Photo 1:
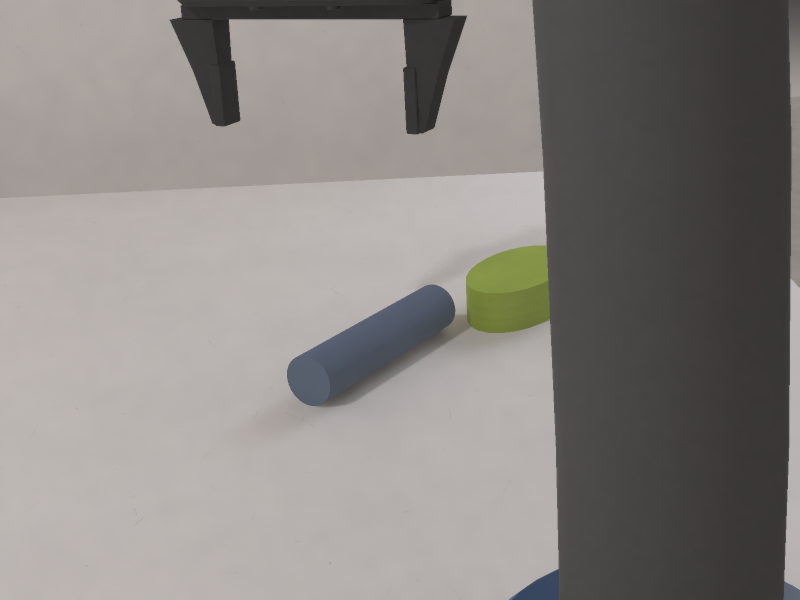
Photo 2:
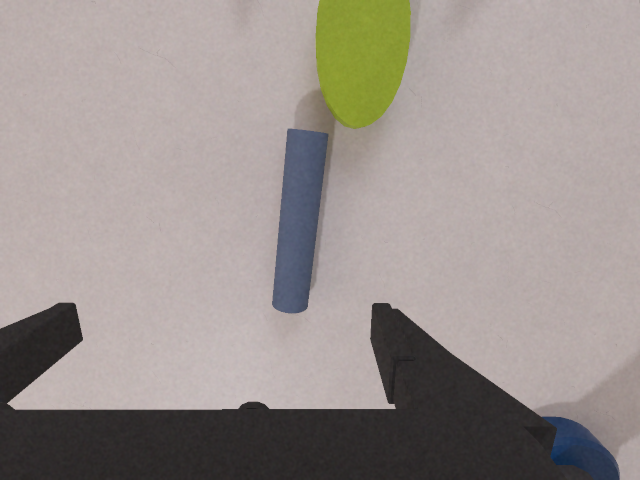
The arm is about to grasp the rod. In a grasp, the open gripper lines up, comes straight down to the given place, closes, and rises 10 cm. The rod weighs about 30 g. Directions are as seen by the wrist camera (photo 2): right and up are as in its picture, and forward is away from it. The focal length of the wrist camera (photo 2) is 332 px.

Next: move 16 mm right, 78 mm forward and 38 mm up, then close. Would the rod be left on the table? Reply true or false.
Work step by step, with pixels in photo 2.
Open fingertips: [219, 210] and [377, 211]
Their height above the table: 17 mm
Way in: clear.
The fingers overlap it by 4 mm from their tips.
They meet a corner or a slope.
That's too steep for friction to hold.
Answer: true

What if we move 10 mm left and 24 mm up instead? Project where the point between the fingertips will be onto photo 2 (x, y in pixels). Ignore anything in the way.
[190, 237]

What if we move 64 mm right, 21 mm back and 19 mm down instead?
[488, 434]

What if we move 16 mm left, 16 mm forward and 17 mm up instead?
[190, 259]

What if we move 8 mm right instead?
[255, 321]

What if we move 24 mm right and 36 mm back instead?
[304, 373]

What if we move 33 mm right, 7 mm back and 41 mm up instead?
[345, 173]

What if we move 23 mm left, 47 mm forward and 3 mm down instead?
[202, 302]

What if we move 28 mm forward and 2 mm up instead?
[248, 296]
